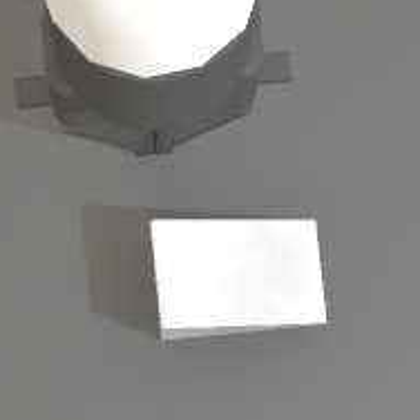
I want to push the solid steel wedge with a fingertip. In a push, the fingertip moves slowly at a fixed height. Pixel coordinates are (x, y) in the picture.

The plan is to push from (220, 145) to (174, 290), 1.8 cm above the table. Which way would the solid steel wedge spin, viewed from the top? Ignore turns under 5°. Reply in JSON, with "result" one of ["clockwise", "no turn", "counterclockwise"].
{"result": "counterclockwise"}
